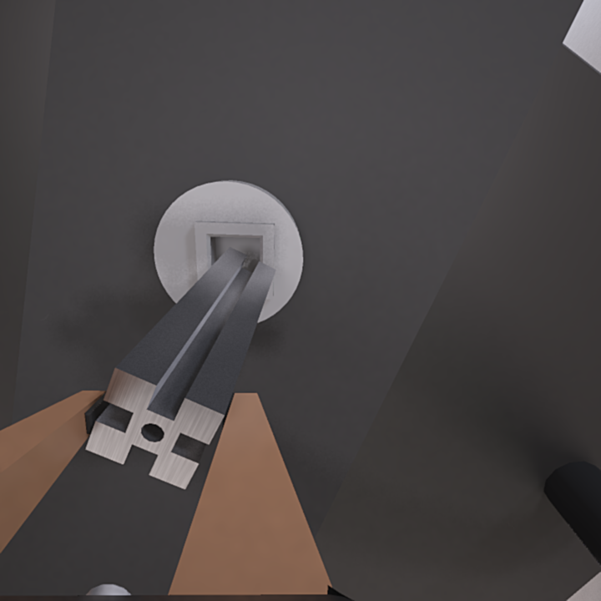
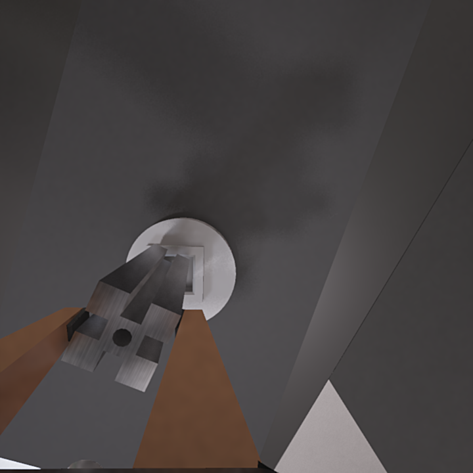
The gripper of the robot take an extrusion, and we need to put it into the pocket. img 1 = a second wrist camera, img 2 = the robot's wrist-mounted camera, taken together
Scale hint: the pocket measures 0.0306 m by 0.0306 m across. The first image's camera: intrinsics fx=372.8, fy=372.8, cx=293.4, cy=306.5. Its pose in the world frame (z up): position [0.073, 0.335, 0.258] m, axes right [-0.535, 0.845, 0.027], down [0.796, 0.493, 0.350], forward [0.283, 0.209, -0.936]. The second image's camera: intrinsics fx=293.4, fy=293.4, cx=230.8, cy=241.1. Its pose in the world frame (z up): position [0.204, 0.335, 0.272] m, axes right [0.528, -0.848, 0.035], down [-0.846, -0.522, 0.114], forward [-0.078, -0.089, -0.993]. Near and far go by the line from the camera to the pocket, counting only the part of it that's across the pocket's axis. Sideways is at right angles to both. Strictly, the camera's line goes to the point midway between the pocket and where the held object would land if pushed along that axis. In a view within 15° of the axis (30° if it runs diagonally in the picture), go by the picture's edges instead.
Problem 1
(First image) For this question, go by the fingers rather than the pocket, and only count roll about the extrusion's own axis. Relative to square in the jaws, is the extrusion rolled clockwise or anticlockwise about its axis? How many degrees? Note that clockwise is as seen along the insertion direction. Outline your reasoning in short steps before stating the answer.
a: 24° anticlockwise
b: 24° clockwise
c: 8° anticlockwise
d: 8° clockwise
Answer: Across its leading end, its midline runs from [220, 268] to [265, 290]
Square in the fingers, that would run from [218, 278] to [267, 281]
So it's rolled about 24° clockwise
Answer: b
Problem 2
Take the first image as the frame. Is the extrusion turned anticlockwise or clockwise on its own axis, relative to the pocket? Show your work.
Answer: Across its leading end, its midline runs from [220, 268] to [265, 290]
Matched to the pocket, that would run from [218, 278] to [267, 281]
So it's rolled about 25° clockwise
Answer: Clockwise
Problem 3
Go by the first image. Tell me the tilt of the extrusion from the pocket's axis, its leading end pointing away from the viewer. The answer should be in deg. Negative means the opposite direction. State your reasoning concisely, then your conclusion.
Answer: If it were straight, the extrusion would be seen about 17° from end-on
It's seen about 21° from end-on
Its back end leans 21 - 17 = 4° away from the viewer, so its leading end points toward the viewer
Answer: -4
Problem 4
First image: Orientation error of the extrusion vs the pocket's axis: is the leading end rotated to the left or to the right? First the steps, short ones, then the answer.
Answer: Leading end at [243, 279]
50 mm back along its center line: [224, 312]
If it were straight, that would be at [232, 309]
The difference has a component of 6.8 px to the left
At about 2.11 px/mm, that's 6.8 / 2.11 = 3.2 mm
Its back end leans asin(3.2 / 50) = 4° that way, so its leading end points to the right
Answer: Right
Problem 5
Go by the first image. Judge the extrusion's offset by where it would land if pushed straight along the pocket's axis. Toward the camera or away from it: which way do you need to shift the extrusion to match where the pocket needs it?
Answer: Toward
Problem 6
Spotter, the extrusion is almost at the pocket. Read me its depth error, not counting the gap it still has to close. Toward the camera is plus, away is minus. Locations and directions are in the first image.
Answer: -4.7 mm
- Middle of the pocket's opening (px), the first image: [235, 262]
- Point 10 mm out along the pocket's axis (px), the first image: [233, 266]
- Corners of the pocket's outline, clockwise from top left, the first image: [209, 237], [259, 238], [259, 286], [211, 284]
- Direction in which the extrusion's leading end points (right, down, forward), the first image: [0.06, -0.38, 0.93]
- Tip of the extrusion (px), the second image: [164, 268]
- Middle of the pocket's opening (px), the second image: [174, 274]
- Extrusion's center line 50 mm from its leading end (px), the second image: [155, 282]
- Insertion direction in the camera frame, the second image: [-0.03, -0.11, 0.99]
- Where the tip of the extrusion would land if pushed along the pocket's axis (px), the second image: [167, 265]
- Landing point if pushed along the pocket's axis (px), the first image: [245, 274]
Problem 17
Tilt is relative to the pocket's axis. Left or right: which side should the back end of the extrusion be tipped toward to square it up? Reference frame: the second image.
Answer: Left
